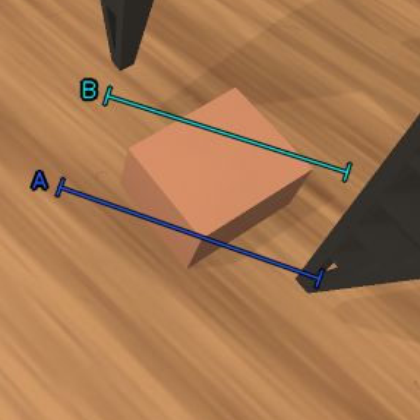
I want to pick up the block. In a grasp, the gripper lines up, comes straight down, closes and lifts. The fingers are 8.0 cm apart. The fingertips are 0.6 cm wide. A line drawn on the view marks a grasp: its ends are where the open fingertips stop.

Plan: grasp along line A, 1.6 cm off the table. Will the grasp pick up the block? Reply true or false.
false
